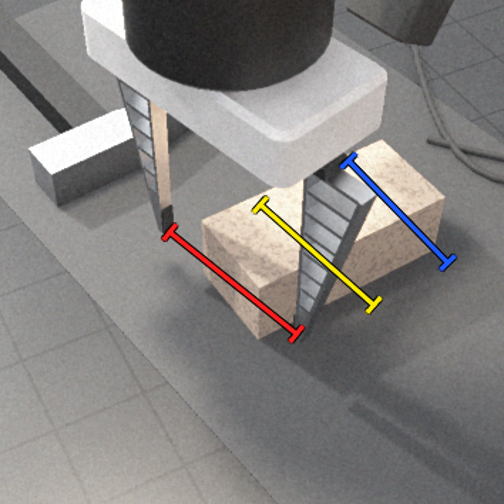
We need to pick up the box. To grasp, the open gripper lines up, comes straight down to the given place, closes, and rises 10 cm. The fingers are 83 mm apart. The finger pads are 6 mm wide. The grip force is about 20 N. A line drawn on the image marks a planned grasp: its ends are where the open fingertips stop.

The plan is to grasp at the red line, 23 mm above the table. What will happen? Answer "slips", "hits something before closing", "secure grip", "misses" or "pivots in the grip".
slips
